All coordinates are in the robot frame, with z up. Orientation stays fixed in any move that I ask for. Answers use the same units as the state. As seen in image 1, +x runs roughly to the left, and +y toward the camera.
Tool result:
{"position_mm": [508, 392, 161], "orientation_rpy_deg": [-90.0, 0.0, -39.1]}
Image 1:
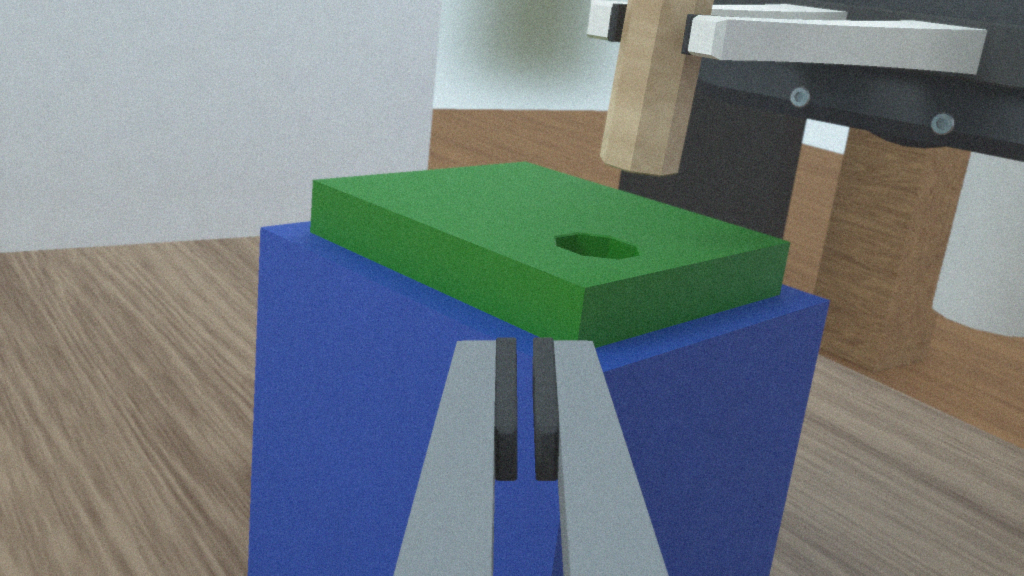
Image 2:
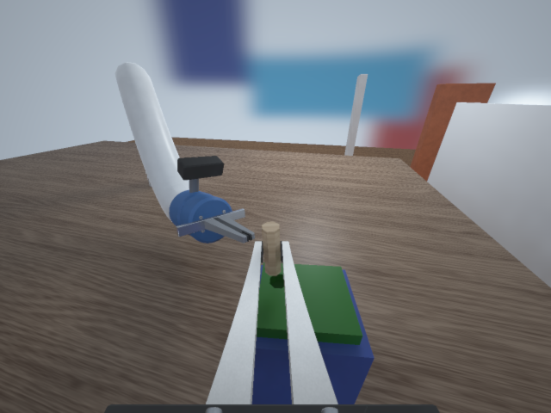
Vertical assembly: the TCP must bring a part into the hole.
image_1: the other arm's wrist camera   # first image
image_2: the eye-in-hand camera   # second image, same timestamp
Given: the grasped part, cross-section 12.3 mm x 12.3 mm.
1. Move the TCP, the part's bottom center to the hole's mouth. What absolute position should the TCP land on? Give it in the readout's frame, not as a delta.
[513, 391, 146]
